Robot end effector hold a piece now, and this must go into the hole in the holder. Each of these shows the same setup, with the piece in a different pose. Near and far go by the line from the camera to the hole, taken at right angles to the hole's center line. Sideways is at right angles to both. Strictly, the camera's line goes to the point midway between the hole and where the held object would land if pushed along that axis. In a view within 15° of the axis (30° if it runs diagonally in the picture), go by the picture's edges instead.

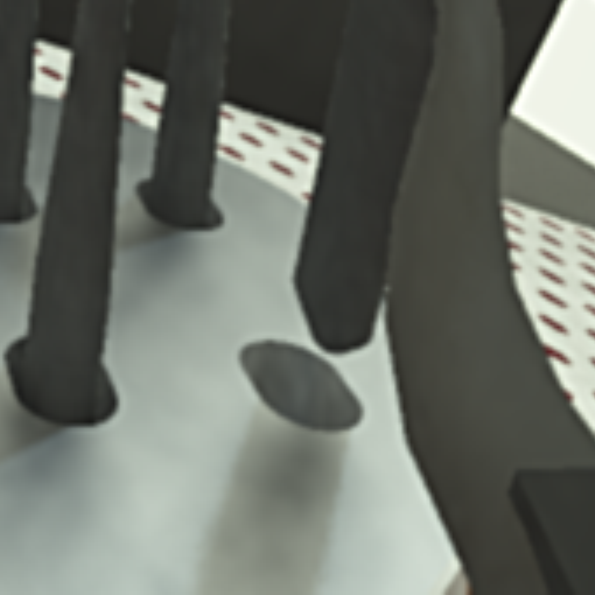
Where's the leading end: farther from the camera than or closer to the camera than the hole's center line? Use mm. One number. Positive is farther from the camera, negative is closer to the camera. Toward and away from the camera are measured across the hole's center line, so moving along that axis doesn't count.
1.2
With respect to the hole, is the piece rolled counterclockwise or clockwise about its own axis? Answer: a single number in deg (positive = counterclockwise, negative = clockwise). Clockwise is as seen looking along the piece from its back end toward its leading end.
-4
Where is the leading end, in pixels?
(326, 327)
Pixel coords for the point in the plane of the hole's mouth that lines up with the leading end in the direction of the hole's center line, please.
(318, 383)

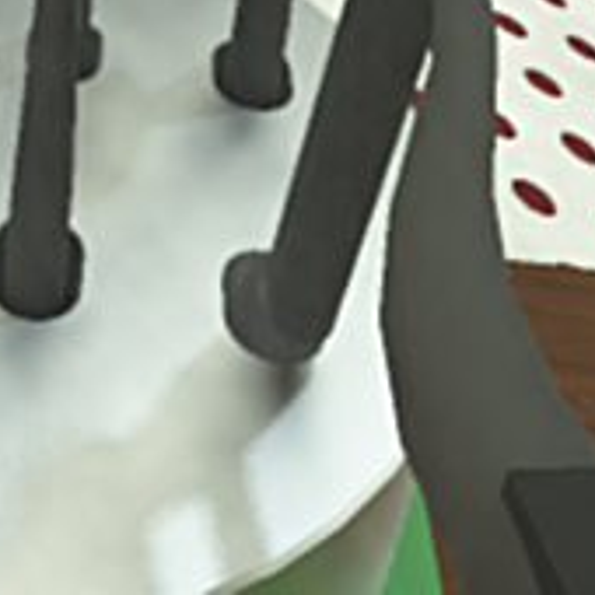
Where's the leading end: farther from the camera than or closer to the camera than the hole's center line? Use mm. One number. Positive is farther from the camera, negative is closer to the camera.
-3.5
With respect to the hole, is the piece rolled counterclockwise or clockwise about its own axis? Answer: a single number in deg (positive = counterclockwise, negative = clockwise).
0
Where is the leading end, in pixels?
(291, 320)
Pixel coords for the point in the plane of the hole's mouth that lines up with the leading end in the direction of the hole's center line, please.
(288, 333)

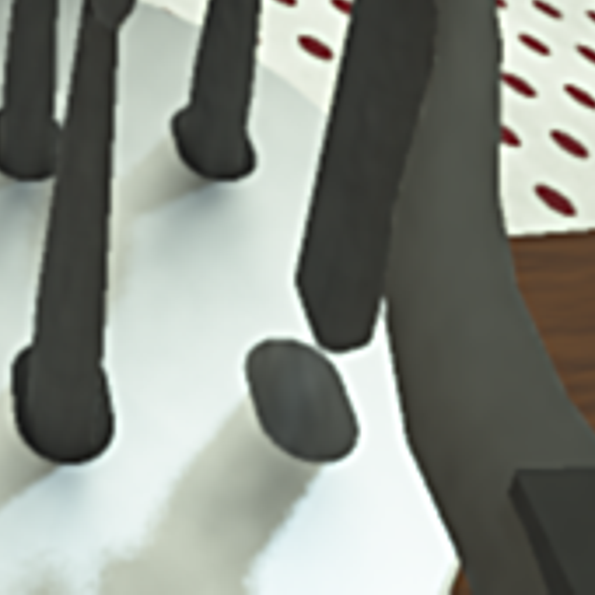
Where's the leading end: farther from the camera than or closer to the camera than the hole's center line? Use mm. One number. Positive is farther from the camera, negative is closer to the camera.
1.7
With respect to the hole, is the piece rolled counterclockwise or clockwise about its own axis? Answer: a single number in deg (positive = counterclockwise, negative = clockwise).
0
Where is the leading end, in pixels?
(327, 327)
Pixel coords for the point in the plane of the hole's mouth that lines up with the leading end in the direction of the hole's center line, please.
(312, 390)

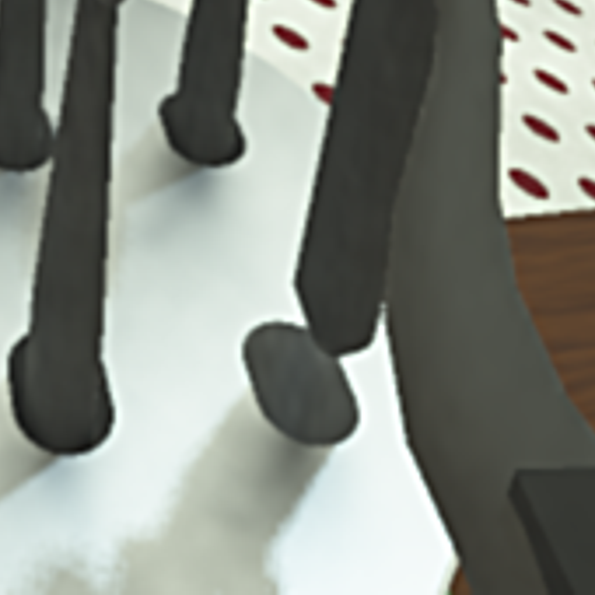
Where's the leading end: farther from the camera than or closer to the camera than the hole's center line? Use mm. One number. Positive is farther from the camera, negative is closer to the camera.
1.5
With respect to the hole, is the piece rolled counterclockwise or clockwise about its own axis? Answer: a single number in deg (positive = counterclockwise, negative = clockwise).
0
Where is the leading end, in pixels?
(327, 330)
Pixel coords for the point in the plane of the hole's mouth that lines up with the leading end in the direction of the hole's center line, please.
(316, 377)

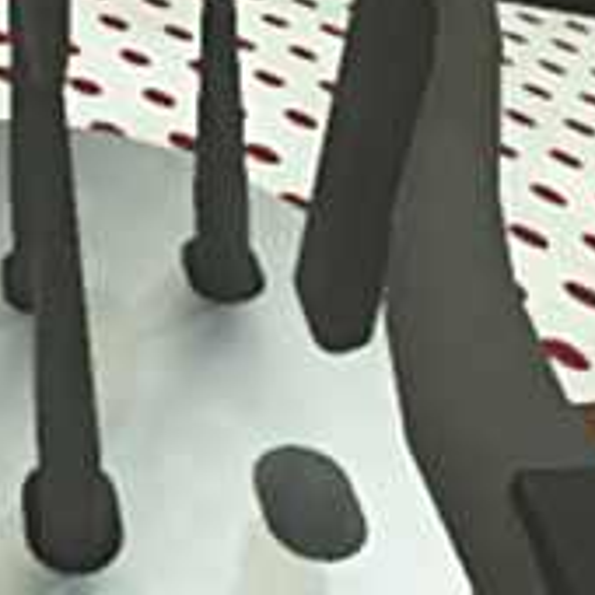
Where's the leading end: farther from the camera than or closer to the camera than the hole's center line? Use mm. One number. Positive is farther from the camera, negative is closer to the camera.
1.6
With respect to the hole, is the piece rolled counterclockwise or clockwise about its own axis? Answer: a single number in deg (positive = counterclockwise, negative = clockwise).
1
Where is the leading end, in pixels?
(326, 327)
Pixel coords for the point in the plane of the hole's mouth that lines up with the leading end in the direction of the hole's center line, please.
(324, 493)

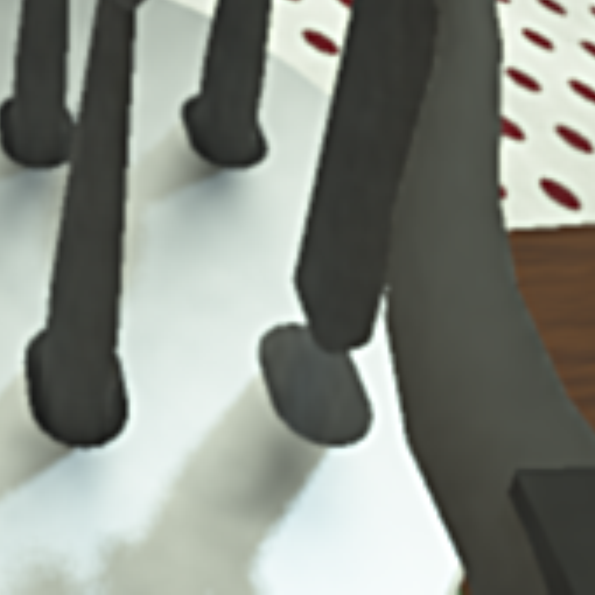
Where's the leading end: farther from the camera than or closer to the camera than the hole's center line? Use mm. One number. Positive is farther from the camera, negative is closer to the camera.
0.0
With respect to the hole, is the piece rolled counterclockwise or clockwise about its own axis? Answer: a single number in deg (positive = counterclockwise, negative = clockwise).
0
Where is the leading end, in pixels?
(326, 327)
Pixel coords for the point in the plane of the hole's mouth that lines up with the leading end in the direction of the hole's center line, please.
(313, 381)

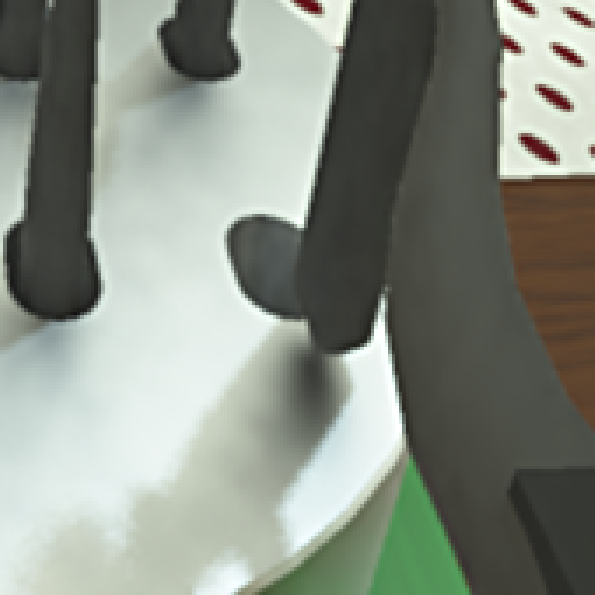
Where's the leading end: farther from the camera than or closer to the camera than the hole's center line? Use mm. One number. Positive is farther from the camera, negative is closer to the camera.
-10.1
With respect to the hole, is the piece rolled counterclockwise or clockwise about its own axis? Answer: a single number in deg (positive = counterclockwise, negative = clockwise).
0
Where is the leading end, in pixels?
(326, 327)
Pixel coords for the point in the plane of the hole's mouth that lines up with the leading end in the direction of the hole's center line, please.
(322, 344)
